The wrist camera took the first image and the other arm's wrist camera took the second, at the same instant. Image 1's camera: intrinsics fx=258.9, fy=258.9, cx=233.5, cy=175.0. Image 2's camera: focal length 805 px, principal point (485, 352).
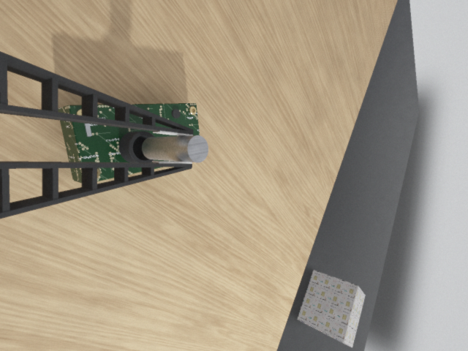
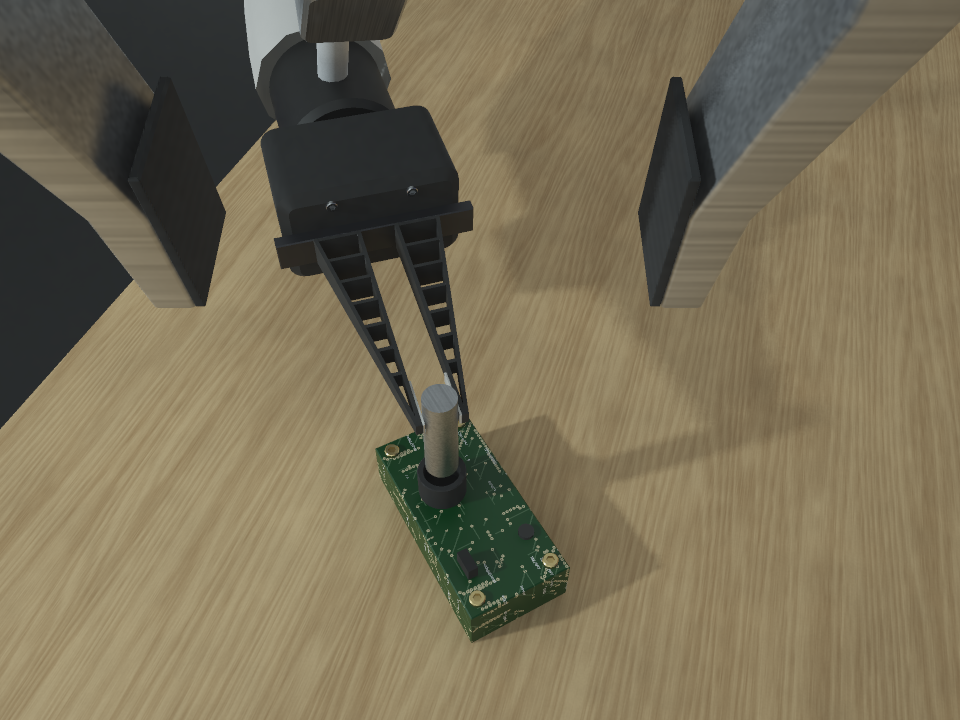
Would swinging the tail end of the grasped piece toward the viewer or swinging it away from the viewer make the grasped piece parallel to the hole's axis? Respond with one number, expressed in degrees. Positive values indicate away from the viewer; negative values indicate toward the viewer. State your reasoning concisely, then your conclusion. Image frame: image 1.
Leading end at (152, 148)
30 mm back along its center line: (184, 148)
If it were straight, that would be at (183, 149)
The difference has a component of 0.7 px away from the viewer
At about 1.63 px/mm, that's 0.7 / 1.63 = 0.4 mm
Its tail end leans asin(0.4 / 30) = 1° that way, so its leading end points toward the viewer
=> -1
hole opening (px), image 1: (144, 148)
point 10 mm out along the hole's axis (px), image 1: (153, 148)
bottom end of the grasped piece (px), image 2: (441, 463)
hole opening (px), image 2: (441, 470)
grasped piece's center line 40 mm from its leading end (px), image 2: (439, 399)
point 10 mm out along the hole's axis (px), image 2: (440, 455)
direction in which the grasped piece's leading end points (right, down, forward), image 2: [-0.02, 0.66, 0.75]
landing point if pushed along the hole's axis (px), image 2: (442, 472)
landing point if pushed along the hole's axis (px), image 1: (146, 148)
